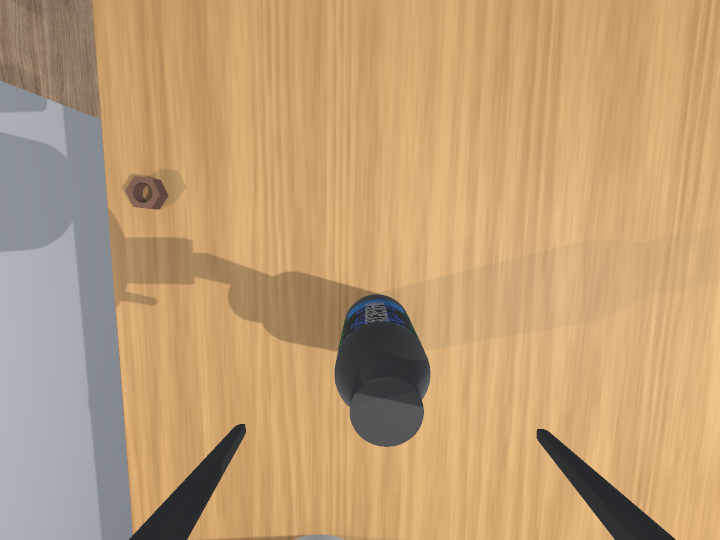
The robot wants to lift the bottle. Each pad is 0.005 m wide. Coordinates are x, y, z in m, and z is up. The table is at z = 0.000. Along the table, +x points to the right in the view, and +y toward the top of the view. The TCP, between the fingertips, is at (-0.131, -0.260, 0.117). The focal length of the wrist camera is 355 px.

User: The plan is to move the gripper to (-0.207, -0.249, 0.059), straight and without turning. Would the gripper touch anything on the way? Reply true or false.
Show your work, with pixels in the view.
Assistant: Path of the gripper's tip: (390, 431) to (236, 344)
Height above the table: 0.117 m to 0.059 m
After 0.048 m, a finger hits the bottle at (420, 384).
Answer: true

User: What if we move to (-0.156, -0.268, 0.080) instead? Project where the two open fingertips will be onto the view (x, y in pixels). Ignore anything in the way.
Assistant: (218, 399) and (443, 402)

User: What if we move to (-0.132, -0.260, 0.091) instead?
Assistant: (263, 395) and (506, 398)
